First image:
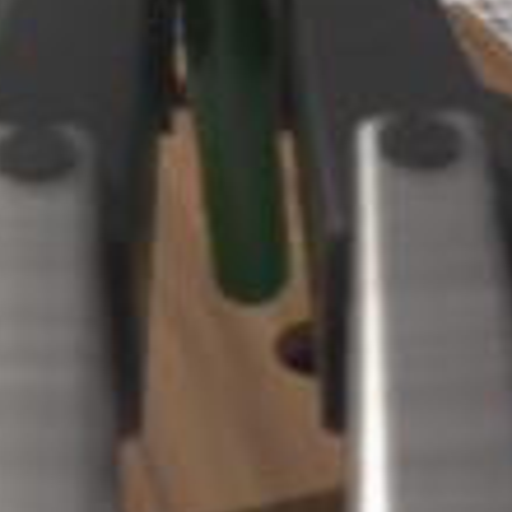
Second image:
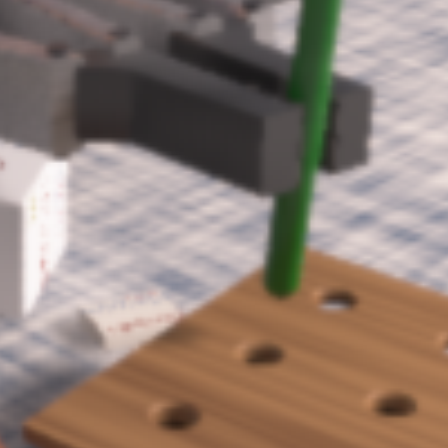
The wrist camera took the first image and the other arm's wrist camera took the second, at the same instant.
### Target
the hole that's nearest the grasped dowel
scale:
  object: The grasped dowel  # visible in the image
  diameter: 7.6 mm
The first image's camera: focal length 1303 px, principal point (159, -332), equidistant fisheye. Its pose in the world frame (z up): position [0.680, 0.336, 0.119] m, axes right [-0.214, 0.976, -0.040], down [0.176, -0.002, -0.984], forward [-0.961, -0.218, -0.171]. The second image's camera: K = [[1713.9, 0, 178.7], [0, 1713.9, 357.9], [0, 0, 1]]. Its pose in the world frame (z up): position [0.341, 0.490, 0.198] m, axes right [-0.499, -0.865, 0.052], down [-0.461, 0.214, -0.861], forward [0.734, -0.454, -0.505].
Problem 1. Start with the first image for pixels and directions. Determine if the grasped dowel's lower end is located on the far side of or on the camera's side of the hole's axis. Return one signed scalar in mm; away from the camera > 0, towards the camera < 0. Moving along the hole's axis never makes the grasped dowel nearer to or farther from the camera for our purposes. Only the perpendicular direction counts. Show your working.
The first image: tip at (253, 297), hole at (320, 347)
The second image: tip at (278, 296), hole at (259, 353)
Let g be the gap along the axis, d the offset away from the first image's camera, and s the offset to the right in the first image
s ≈ -6.5 mm
In the first image it looks 4.7 mm out along the axis: 0.77 g + 0.64 d + 0.02 s = 4.7
In the second image it looks 11.2 mm out along the axis: 0.87 g - 0.37 d - 0.33 s = 11.2
Solving: g = 9.0 mm, d = -3.3 mm
So: -3.3

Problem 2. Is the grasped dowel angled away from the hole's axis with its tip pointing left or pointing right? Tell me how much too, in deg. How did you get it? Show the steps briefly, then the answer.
Tip at (253, 297)
30 mm back along its center line: (225, 19)
If it were straight, that would be at (249, 18)
The difference has a component of 24.6 px left
At about 11.83 px/mm, that's 24.6 / 11.83 = 2.1 mm
Its top leans asin(2.1 / 30) = 4° that way, so its tip points right
So: right, 4 degrees

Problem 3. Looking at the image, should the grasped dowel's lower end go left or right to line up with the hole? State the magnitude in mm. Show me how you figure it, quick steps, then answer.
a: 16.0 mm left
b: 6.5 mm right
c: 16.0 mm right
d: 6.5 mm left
Tip at (253, 297), hole at (320, 347)
Gap along the axis ≈ 9.0 mm
Pushed straight in, it lands at (254, 368)
Its miss has a component of 66.2 px left
Scale that way ≈ 10.18 px/mm
Offset = 66.2 / 10.18 = 6.5 mm
So: b
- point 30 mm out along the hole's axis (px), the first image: (325, 91)
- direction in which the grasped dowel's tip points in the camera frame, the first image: [0.11, 0.98, 0.17]
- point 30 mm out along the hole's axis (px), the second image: (272, 212)
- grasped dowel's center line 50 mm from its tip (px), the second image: (314, 48)
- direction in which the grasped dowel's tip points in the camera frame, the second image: [-0.10, 0.88, 0.46]
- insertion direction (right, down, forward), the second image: [-0.05, 0.86, 0.51]
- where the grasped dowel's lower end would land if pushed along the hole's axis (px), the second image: (274, 337)
